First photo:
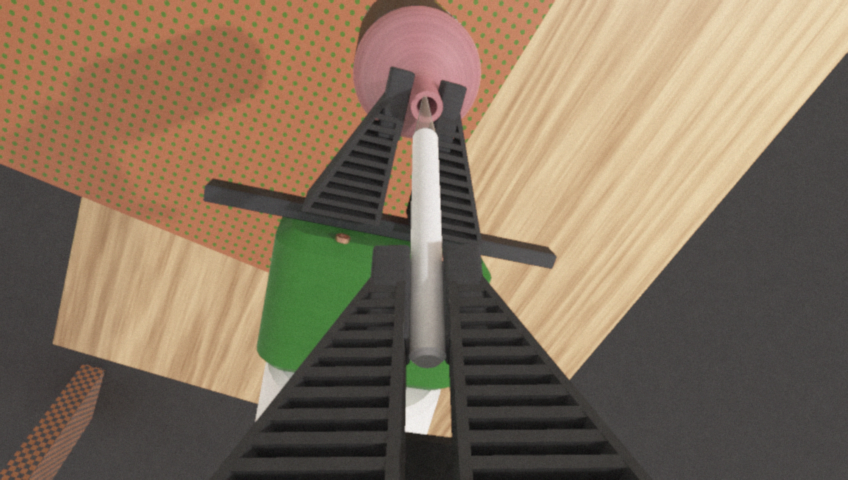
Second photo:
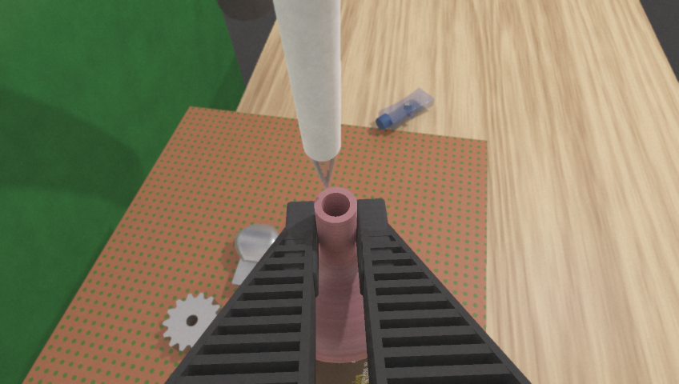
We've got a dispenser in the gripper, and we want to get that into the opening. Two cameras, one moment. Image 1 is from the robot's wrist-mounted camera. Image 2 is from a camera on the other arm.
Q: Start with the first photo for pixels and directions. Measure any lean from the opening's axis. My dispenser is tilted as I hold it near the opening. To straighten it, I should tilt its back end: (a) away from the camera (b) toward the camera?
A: b
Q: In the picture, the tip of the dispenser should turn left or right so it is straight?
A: left
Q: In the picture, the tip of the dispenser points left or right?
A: right
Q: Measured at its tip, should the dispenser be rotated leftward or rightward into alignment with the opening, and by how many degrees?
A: Leftward, 9°
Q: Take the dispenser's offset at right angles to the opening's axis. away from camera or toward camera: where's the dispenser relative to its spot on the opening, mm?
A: toward camera, 4.0 mm
